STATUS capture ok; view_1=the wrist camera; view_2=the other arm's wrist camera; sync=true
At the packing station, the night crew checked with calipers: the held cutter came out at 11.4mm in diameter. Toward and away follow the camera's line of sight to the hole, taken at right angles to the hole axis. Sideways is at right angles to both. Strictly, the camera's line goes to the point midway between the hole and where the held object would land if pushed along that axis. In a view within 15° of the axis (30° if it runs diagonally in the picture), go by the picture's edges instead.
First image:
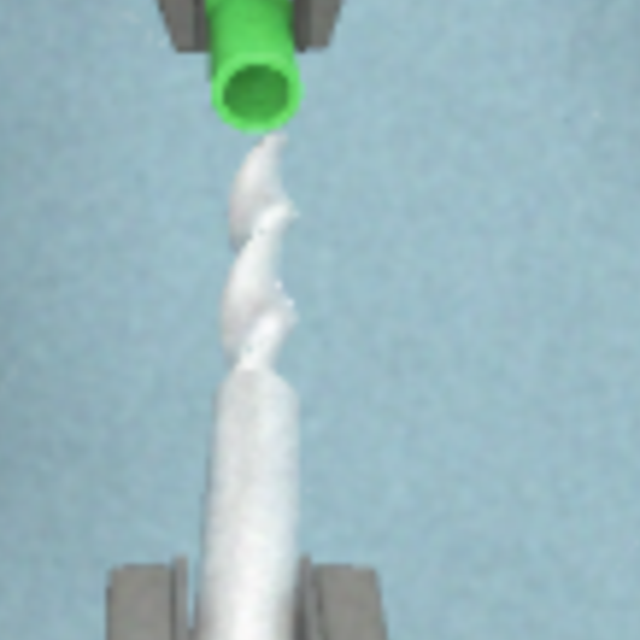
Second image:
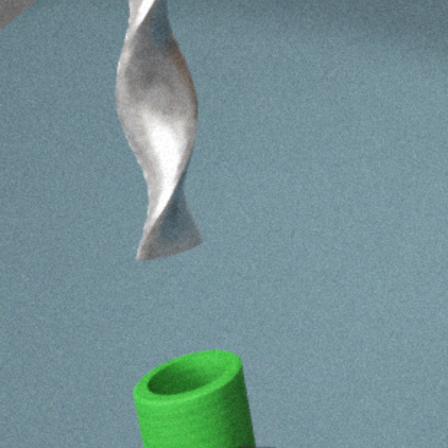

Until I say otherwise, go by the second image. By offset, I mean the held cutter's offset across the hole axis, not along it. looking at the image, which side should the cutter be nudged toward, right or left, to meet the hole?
left

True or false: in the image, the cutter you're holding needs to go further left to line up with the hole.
True

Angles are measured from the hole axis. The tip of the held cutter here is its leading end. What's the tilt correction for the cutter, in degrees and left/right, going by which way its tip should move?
4° right

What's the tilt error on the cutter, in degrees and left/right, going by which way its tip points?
4° left

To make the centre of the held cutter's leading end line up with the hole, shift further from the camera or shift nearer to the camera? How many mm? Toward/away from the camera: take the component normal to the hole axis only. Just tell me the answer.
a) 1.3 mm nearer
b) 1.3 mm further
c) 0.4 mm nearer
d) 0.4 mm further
a

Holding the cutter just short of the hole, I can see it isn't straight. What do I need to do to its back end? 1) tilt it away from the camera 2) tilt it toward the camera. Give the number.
1

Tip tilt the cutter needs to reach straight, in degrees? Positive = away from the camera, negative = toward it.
-3°
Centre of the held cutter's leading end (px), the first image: (265, 156)
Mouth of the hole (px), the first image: (257, 94)
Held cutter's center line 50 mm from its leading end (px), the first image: (258, 329)
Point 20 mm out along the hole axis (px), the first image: (265, 146)
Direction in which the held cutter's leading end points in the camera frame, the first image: [0.09, -0.67, 0.73]
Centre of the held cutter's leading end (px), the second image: (171, 249)
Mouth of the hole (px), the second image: (188, 373)
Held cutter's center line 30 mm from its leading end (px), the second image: (153, 62)
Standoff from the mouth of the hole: 20.9 mm
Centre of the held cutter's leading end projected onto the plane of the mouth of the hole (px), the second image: (193, 368)
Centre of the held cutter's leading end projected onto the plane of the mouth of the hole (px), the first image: (257, 101)
